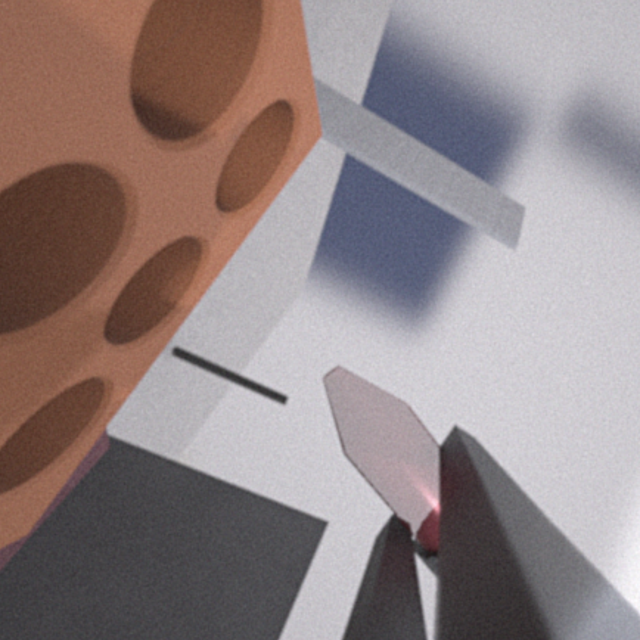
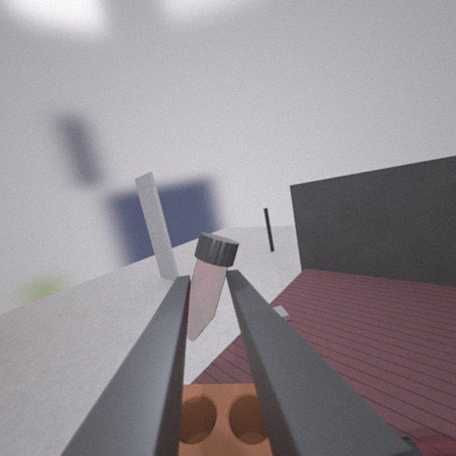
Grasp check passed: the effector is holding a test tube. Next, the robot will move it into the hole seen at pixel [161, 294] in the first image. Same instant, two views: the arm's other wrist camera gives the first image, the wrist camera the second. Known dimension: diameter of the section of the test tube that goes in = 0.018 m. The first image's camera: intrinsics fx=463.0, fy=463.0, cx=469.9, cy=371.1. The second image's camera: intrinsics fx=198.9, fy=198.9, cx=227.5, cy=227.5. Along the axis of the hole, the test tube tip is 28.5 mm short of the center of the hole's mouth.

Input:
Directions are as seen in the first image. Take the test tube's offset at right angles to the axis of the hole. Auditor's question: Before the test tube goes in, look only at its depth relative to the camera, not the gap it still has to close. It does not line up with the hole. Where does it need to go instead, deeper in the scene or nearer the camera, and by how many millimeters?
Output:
Nearer the camera, 19 mm

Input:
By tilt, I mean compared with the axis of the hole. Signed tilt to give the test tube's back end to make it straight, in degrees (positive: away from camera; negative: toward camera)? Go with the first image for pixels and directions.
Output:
-10°

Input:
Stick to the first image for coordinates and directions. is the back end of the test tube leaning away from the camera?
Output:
yes

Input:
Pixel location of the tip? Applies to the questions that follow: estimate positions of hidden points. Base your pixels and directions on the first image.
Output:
[330, 371]

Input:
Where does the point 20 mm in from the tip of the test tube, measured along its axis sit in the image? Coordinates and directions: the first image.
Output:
[386, 440]

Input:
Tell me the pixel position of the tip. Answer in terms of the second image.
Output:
[191, 338]

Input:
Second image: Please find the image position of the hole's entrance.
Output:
[195, 416]

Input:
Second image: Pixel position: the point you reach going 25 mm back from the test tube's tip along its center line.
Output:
[203, 296]

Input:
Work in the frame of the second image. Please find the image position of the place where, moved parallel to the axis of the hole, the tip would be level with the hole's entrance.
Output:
[196, 380]

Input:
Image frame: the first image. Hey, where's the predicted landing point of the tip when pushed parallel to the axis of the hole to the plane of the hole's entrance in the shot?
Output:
[209, 294]

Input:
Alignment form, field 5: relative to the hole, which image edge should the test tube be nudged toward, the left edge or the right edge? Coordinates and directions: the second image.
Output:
Left edge

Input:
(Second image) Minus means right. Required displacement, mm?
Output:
3 mm
